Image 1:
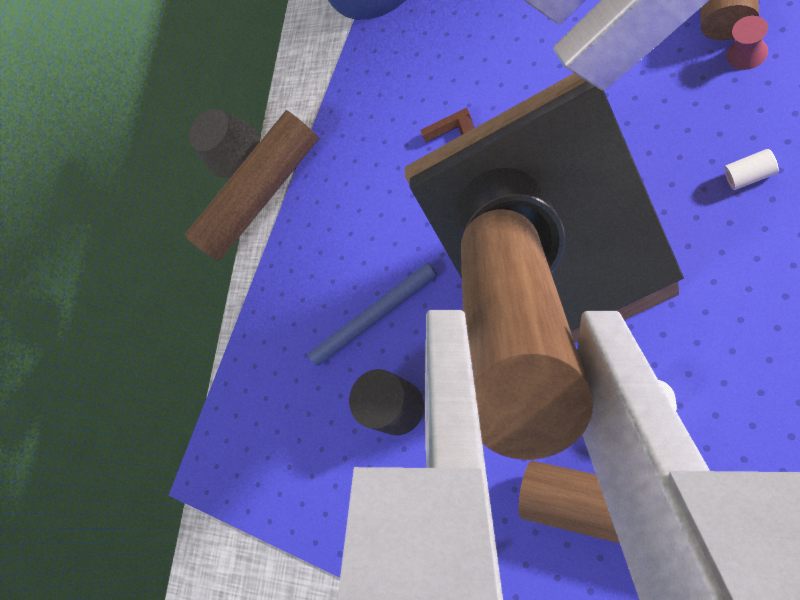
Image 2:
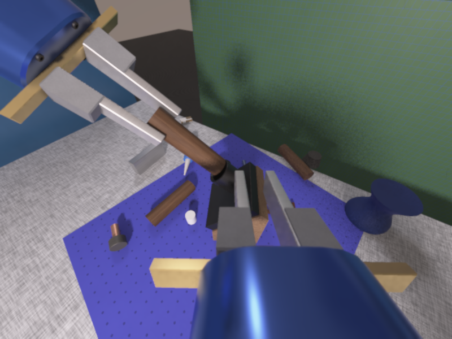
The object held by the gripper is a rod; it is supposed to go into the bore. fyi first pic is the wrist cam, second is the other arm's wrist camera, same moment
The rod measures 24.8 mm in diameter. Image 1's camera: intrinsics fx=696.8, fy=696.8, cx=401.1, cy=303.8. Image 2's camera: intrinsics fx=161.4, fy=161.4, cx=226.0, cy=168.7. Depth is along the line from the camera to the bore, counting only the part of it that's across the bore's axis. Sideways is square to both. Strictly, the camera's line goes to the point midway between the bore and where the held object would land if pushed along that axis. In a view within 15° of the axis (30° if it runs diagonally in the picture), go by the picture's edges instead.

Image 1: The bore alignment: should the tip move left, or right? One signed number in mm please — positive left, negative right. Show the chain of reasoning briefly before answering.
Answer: Tip at (500, 247), bore at (513, 244)
Gap along the axis ≈ 2.4 mm
Pushed straight in, it lands at (499, 244)
Its miss has a component of 13.7 px left
Scale that way ≈ 3.18 px/mm
Offset = 13.7 / 3.18 = 4.3 mm
So: -4.3

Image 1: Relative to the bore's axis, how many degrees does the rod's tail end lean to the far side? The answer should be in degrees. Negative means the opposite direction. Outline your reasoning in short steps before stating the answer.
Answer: Tip at (500, 247)
50 mm back along its center line: (512, 316)
If it were straight, that would be at (521, 316)
The difference has a component of 3.0 px to the near side
At about 3.55 px/mm, that's 3.0 / 3.55 = 0.8 mm
Its tail end leans asin(0.8 / 50) = 1° that way, so its tip points to the far side
So: -1

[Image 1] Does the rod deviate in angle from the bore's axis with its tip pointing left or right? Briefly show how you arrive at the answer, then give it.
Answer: Tip at (500, 247)
50 mm back along its center line: (512, 316)
If it were straight, that would be at (521, 316)
The difference has a component of 8.6 px left
At about 4.02 px/mm, that's 8.6 / 4.02 = 2.1 mm
Its tail end leans asin(2.1 / 50) = 2° that way, so its tip points right
So: right
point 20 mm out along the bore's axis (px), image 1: (522, 267)
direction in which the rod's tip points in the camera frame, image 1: [0.07, -0.42, 0.90]
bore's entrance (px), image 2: (218, 170)
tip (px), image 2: (218, 166)
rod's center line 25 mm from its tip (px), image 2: (203, 155)
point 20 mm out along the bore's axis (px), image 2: (206, 162)
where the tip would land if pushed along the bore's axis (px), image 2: (219, 167)
